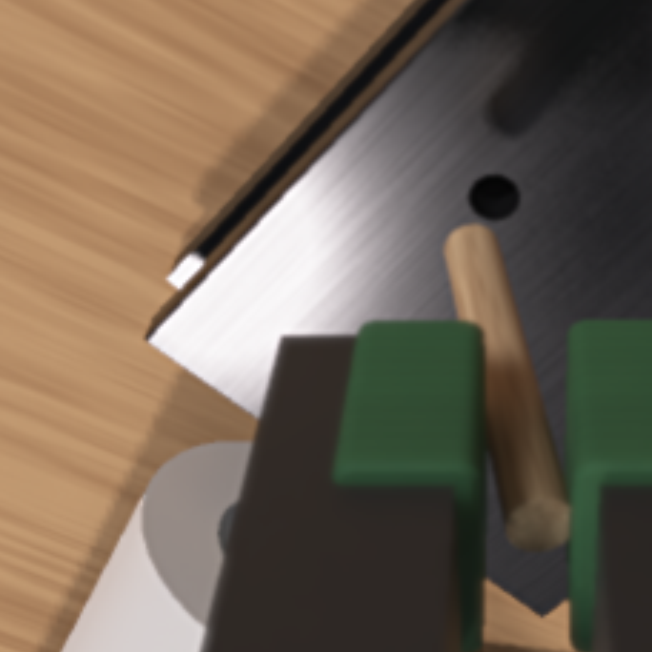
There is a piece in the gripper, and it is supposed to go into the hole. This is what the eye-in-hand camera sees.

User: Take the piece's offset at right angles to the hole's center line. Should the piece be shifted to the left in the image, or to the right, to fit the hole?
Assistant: It should be shifted to the right.
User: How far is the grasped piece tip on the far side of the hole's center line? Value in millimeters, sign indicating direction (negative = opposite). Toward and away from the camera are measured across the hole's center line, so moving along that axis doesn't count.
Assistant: -1.4
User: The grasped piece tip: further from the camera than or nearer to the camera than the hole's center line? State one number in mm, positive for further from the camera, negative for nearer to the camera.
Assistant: -1.4
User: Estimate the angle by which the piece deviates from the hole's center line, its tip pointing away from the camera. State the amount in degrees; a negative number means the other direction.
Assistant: -1.4
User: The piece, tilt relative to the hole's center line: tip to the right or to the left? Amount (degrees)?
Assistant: Left, 9.1 degrees
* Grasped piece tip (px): (472, 249)
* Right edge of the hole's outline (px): (520, 199)
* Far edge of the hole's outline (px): (493, 221)
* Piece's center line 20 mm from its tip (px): (503, 374)
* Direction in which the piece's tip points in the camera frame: [-0.16, -0.63, 0.76]
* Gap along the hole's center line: 13.2 mm
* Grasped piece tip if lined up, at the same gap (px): (491, 262)
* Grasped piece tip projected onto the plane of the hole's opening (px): (475, 184)
